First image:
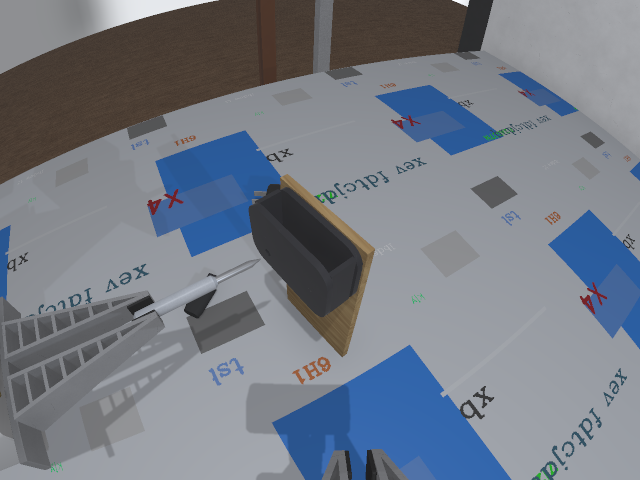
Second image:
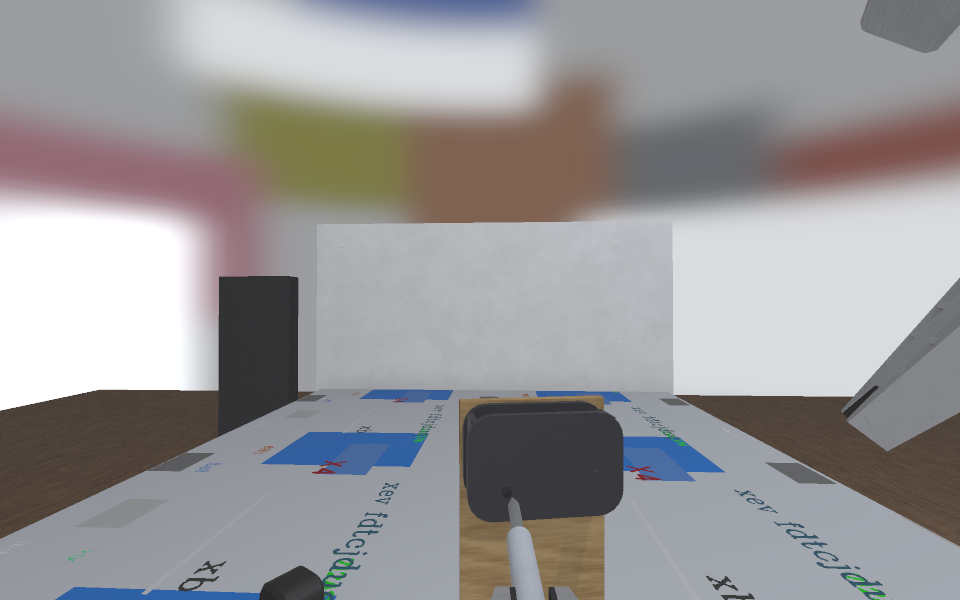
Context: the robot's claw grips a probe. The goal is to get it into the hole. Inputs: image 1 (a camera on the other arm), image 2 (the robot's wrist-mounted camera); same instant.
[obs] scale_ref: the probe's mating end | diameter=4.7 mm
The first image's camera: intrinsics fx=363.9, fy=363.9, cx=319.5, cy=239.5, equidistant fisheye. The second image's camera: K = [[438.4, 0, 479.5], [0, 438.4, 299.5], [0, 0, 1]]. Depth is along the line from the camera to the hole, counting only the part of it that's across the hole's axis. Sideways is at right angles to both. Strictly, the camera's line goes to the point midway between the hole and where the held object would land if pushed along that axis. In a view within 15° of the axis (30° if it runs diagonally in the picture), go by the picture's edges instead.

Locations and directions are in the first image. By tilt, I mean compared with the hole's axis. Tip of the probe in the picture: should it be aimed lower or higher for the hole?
higher
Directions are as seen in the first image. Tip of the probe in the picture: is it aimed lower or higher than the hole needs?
lower
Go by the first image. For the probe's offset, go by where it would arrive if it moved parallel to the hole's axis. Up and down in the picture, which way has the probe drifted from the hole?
Down
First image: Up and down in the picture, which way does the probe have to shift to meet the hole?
Up
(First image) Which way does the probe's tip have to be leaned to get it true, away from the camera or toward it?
Away
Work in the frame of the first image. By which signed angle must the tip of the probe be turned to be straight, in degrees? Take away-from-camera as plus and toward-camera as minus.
+4°
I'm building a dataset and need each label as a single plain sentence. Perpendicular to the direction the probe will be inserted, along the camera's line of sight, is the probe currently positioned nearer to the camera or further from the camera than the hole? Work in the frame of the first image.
It is positioned nearer to the camera.
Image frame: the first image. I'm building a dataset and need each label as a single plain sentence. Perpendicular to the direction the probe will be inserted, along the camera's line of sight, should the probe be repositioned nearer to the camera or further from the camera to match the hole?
It should be repositioned further from the camera.
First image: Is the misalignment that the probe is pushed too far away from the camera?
No
